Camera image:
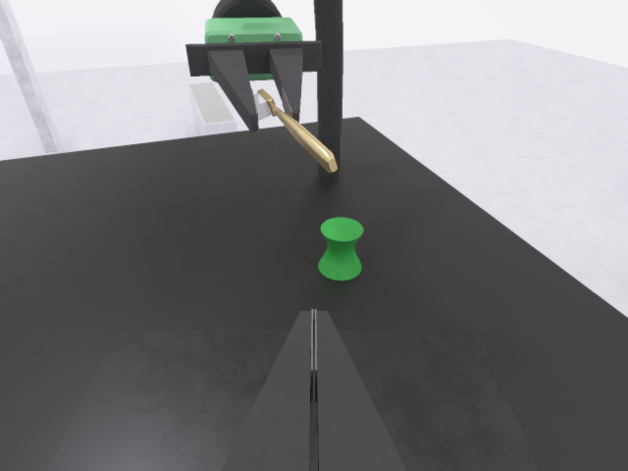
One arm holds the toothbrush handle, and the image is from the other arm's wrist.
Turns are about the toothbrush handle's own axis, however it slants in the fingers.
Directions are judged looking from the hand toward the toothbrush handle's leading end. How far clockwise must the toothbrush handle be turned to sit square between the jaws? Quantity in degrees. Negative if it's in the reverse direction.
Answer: -19.7
